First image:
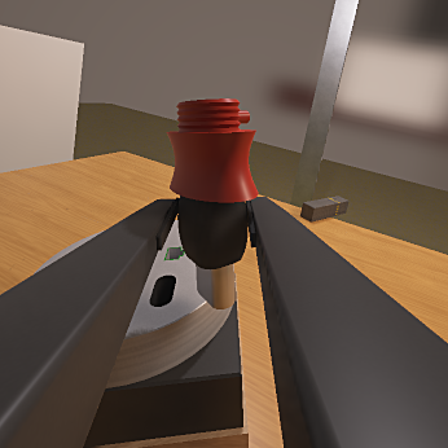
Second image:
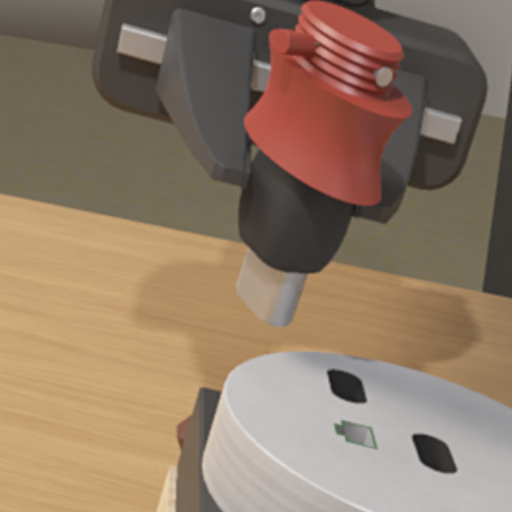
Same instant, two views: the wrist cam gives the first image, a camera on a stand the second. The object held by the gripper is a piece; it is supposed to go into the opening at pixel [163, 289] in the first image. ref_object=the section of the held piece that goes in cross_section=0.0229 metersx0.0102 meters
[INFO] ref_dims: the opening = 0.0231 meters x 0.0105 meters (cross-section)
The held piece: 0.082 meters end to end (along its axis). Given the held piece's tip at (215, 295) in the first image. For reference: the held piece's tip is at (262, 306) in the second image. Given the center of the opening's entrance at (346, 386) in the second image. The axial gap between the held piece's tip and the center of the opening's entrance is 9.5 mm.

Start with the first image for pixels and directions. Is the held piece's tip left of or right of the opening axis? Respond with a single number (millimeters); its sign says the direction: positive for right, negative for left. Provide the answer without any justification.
22.6
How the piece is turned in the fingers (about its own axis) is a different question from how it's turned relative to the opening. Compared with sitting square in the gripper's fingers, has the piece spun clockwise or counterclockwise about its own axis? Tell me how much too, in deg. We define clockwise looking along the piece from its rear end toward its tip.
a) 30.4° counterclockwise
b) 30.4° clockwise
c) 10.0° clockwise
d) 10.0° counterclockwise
a
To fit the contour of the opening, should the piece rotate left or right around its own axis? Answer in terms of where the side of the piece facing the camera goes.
left
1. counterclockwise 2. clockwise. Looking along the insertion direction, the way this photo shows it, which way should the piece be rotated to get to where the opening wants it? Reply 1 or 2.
2
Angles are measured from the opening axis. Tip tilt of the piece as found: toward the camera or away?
As found, the tip is tilted 7.9° toward the camera.
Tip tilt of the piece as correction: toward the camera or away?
As correction, the tip should be tilted 7.9° away from the camera.
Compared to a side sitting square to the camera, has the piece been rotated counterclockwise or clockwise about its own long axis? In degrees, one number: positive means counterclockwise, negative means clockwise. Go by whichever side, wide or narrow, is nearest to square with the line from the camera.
26.4
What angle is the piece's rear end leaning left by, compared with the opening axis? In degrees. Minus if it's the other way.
-1.2
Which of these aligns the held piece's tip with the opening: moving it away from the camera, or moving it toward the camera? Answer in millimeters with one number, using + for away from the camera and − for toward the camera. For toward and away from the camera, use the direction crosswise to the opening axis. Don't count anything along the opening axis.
23.4
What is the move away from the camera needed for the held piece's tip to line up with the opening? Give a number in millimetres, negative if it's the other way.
23.4
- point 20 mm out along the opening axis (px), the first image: (160, 252)
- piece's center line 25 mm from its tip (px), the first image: (212, 238)
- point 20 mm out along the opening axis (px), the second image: (368, 319)
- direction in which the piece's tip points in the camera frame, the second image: [-0.31, 0.81, 0.49]
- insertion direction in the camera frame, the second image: [-0.30, 0.88, 0.37]
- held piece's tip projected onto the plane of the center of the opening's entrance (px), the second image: (253, 337)
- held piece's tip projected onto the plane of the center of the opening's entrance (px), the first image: (216, 315)
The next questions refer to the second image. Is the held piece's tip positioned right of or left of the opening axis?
left
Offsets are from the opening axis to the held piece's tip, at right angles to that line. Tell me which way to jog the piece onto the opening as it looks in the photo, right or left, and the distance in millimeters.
Right, 28.9 millimeters
